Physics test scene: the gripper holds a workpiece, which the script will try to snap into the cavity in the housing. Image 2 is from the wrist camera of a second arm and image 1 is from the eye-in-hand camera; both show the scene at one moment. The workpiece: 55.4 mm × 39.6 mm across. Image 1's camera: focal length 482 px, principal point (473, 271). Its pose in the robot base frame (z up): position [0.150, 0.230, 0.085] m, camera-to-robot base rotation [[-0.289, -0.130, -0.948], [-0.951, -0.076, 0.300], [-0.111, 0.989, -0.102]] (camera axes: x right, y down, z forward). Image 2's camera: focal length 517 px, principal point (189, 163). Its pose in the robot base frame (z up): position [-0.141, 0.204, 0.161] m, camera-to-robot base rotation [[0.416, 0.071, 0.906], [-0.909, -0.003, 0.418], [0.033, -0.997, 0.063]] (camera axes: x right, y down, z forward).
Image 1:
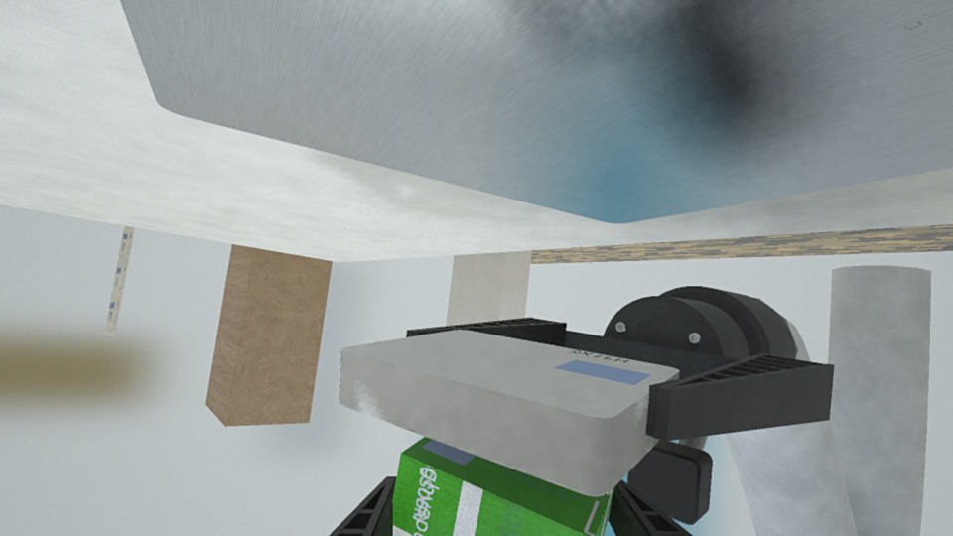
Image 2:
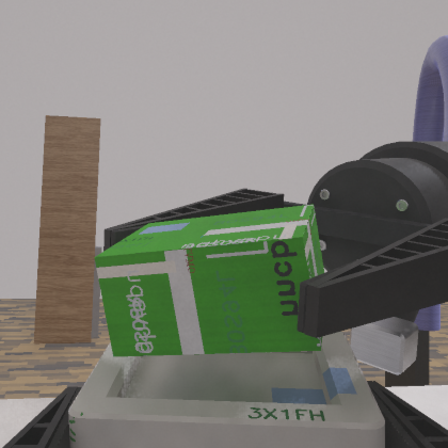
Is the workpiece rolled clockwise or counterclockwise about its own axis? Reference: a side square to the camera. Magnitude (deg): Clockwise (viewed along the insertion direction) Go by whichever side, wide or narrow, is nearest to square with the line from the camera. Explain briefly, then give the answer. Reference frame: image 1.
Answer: Across its leading end, its midline runs from (435, 428) to (608, 498)
Square to the camera, that would run from (426, 437) to (609, 485)
So it's rolled about 15° counterclockwise
=> Counterclockwise, 15 degrees

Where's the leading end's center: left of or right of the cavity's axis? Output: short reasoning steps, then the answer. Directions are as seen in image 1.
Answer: Leading end at (515, 461), cavity at (500, 415)
Gap along the axis ≈ 15.1 mm
Pushed straight in, it lands at (518, 410)
Its miss has a component of 17.8 px right
Scale that way ≈ 3.46 px/mm
Offset = 17.8 / 3.46 = 5.1 mm
=> Right

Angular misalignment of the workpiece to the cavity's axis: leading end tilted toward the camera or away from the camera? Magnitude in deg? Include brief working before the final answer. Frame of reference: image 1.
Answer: Leading end at (515, 461)
20 mm back along its center line: (503, 522)
If it were straight, that would be at (510, 526)
The difference has a component of 3.1 px away from the camera
At about 1.87 px/mm, that's 3.1 / 1.87 = 1.7 mm
Its tail end leans asin(1.7 / 20) = 5° that way, so its leading end points toward the camera
=> Toward, 5 degrees

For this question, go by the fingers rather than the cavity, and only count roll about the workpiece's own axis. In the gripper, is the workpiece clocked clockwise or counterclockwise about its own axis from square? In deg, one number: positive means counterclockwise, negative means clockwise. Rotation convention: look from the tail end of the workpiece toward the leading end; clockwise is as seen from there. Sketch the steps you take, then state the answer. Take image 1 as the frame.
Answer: Across its leading end, its midline runs from (435, 428) to (608, 498)
Square in the fingers, that would run from (423, 445) to (606, 476)
So it's rolled about 25° counterclockwise
=> 25

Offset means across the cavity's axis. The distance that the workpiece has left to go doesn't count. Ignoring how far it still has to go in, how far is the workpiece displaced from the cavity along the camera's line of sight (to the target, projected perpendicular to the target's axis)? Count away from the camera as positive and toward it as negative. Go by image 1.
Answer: +5.6 mm

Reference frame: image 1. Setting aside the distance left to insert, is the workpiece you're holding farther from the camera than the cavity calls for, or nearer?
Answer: Farther

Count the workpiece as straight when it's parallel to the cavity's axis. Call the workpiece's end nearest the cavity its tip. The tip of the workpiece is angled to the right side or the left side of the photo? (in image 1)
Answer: It is angled to the right side.

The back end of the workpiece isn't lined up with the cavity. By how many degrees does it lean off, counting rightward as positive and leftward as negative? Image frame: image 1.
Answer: -7°

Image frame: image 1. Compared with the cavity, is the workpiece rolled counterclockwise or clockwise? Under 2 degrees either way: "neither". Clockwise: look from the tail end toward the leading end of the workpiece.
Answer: Clockwise

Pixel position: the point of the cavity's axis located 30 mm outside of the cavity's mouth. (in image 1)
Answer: (493, 518)

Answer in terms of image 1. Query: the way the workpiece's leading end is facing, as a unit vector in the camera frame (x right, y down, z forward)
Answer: [0.17, -0.98, -0.13]

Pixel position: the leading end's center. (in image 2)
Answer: (227, 322)

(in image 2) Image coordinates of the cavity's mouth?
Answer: (224, 360)

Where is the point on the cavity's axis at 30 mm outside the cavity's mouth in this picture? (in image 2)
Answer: (222, 265)

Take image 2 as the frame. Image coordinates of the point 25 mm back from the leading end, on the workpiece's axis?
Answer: (213, 238)

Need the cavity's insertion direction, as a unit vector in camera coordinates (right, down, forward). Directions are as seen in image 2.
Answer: [0.03, 1.00, 0.08]

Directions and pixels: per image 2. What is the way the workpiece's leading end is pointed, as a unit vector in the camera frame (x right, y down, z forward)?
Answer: [0.17, 0.98, 0.07]

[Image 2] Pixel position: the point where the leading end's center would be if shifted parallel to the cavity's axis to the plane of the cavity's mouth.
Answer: (228, 372)
